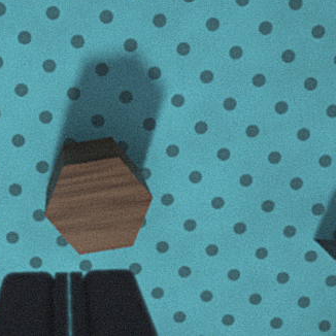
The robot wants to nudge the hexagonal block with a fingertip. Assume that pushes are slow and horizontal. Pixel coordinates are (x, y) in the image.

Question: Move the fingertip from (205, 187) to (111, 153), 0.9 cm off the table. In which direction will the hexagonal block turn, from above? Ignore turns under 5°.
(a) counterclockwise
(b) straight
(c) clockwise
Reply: a
